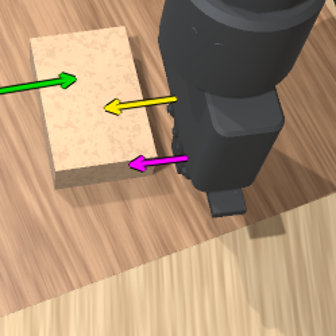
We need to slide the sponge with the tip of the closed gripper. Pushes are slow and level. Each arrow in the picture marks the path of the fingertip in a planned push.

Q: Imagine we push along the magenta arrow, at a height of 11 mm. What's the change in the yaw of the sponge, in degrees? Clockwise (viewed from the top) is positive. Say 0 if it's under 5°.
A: 15
